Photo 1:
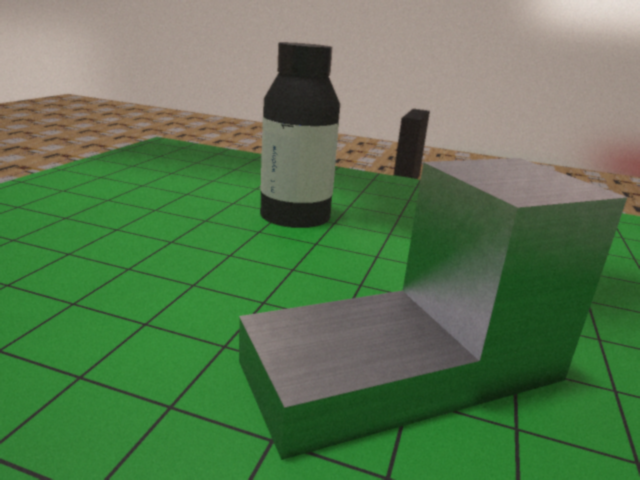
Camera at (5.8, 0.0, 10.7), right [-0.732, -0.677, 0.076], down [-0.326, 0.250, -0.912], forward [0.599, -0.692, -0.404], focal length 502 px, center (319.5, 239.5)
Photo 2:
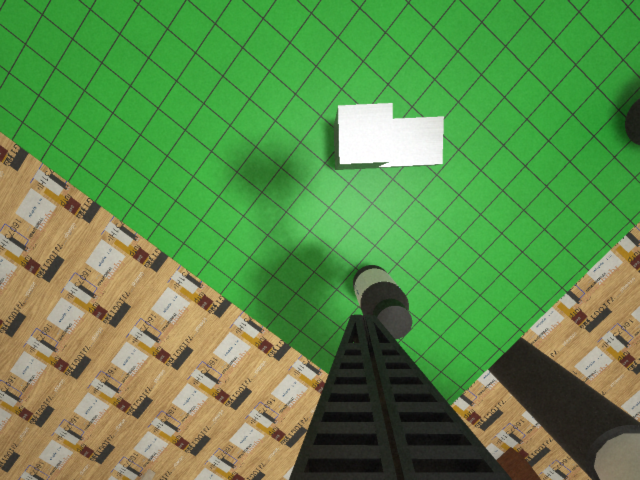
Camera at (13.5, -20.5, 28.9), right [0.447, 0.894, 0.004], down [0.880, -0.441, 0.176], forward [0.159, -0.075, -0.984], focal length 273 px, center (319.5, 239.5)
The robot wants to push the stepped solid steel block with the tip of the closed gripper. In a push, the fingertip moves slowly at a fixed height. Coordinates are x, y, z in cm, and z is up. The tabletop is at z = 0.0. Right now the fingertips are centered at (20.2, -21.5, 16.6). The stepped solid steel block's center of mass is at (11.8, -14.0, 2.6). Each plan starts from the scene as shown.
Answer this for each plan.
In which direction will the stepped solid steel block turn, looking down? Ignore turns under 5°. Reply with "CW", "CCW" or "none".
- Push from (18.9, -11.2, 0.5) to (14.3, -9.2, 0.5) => CCW
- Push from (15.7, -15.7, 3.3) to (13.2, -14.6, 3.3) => none
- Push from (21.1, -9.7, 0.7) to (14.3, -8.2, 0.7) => CCW
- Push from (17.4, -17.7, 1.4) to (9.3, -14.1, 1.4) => CW
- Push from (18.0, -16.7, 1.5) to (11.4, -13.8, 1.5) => none
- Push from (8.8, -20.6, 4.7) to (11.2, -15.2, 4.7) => none
